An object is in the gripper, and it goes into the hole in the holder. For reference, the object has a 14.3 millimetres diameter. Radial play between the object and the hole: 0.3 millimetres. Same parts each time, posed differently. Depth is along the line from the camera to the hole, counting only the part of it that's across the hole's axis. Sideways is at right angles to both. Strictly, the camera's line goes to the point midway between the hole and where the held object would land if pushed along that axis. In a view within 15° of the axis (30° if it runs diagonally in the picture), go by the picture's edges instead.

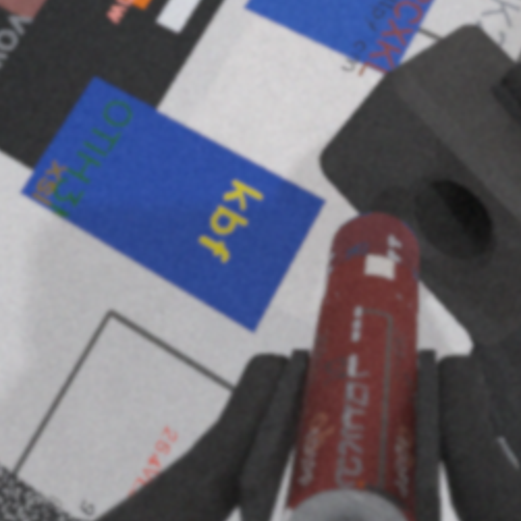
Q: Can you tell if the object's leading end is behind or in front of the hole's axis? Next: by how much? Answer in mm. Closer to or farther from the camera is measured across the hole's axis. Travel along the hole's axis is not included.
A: 5 mm behind
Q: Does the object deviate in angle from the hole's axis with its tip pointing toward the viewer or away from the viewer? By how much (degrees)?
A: 18 deg away
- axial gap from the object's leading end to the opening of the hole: 11 mm

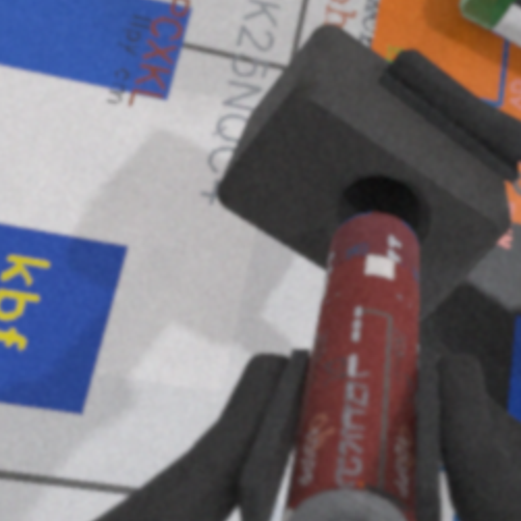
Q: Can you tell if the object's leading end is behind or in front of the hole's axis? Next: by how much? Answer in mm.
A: 0 mm
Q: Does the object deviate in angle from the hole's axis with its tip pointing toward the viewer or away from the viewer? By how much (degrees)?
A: 0 deg
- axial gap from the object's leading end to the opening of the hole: 9 mm

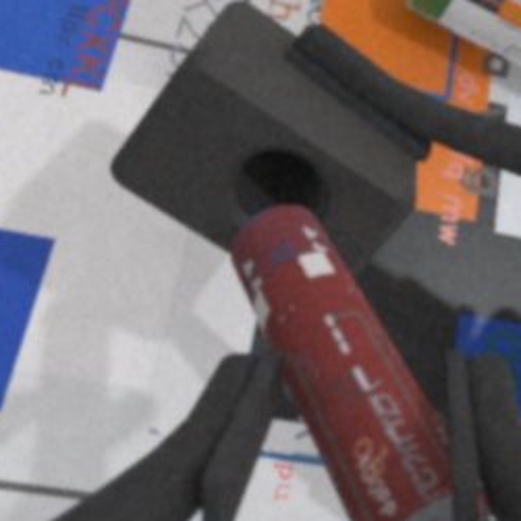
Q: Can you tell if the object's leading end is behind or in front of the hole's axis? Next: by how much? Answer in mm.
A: 2 mm behind
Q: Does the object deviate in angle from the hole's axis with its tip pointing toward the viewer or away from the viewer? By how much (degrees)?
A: 1 deg toward
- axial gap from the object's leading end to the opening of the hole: 10 mm

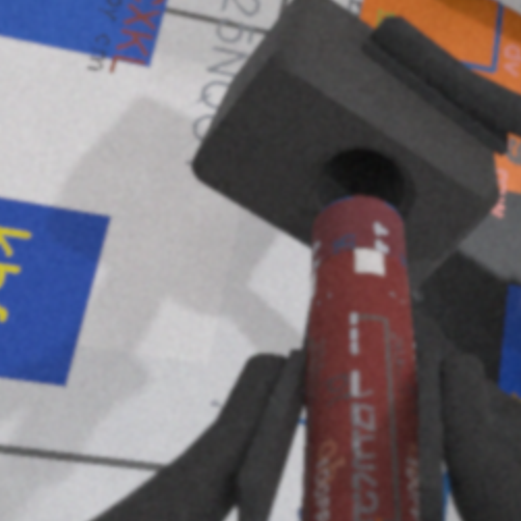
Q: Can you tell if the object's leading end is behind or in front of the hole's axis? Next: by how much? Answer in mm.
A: 3 mm behind
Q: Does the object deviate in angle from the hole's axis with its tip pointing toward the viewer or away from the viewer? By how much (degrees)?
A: 6 deg toward
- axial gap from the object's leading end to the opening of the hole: 6 mm

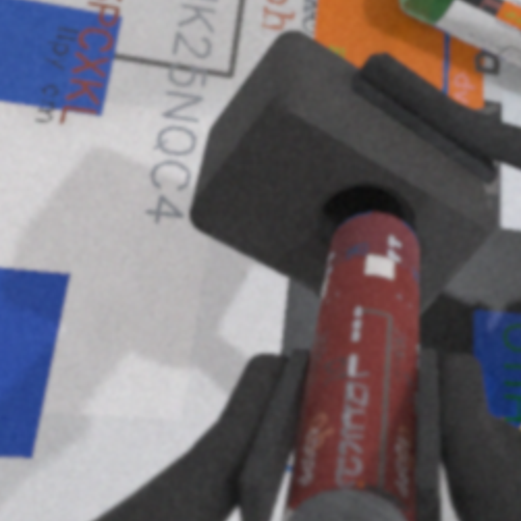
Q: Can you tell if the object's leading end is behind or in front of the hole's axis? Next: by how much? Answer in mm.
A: 1 mm behind
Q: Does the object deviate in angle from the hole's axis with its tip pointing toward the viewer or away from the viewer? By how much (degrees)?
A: 1 deg away
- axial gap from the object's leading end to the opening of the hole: 5 mm

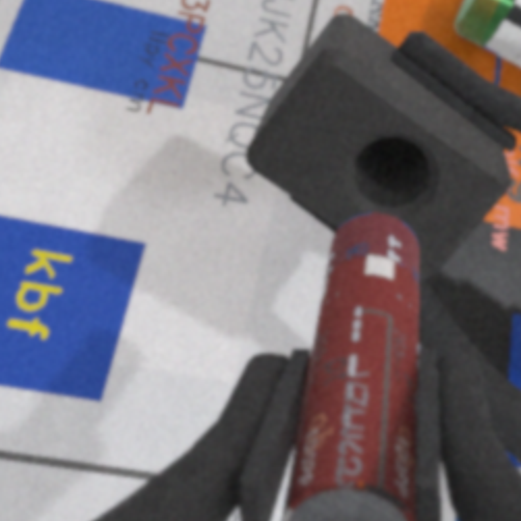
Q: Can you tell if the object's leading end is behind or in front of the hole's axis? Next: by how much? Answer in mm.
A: 1 mm behind
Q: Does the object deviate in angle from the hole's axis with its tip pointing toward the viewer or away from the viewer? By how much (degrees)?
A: 5 deg toward
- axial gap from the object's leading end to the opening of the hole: 25 mm

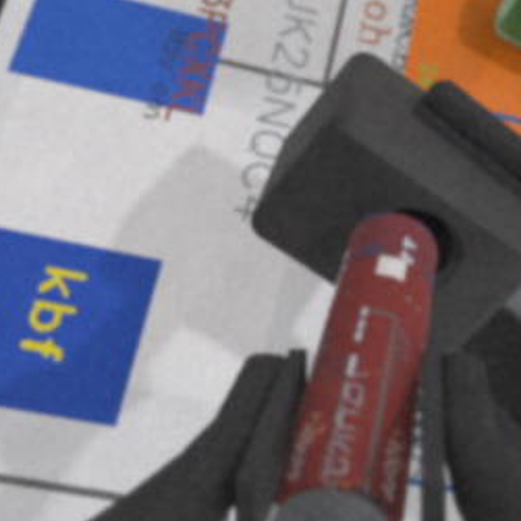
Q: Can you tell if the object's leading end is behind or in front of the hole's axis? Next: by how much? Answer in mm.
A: 5 mm in front
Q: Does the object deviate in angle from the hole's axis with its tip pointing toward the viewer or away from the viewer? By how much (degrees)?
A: 0 deg
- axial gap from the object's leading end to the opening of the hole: 7 mm

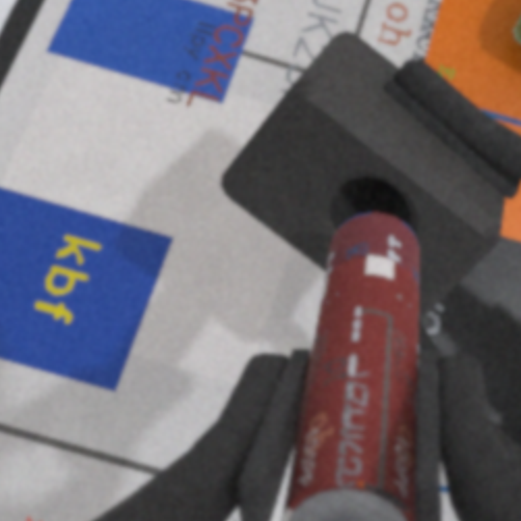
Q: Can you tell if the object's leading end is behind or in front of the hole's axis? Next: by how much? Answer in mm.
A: 3 mm in front
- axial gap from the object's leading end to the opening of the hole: 12 mm
